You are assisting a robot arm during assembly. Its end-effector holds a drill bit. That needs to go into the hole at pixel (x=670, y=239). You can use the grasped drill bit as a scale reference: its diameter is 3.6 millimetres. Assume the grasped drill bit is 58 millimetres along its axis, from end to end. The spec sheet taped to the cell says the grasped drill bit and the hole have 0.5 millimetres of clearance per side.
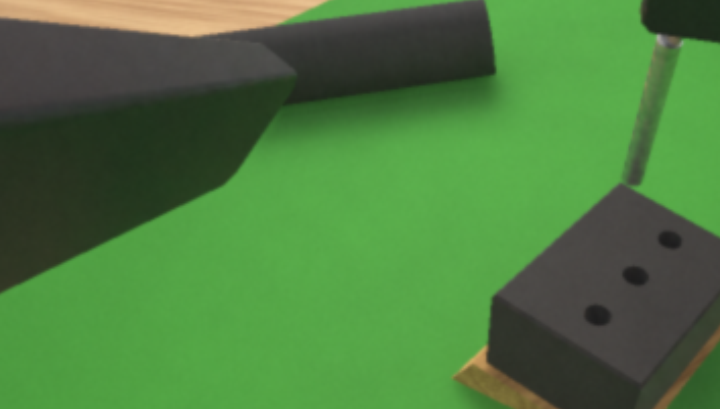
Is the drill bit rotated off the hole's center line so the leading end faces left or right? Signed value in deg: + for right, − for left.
-1.3
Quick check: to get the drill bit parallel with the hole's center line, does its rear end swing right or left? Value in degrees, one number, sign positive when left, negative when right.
1.3
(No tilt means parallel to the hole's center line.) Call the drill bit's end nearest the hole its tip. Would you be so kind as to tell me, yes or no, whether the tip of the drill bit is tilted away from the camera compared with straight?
Yes
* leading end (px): (631, 180)
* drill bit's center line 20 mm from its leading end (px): (659, 76)
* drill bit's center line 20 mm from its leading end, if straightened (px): (658, 68)
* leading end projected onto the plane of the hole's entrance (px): (618, 231)
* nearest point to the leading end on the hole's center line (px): (686, 189)
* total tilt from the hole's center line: 5.0°
